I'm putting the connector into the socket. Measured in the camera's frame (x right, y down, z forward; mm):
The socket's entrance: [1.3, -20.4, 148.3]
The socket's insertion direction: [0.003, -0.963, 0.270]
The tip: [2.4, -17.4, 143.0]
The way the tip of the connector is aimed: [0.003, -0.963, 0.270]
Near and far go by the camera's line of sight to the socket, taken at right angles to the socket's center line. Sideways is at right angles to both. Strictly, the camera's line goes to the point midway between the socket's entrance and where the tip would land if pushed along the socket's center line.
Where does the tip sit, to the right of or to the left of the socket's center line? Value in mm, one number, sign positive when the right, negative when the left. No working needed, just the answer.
1.2
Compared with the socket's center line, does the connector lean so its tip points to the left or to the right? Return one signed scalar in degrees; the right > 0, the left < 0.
0
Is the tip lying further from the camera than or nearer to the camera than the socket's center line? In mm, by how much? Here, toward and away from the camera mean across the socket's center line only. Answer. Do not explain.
nearer, 4.3 mm
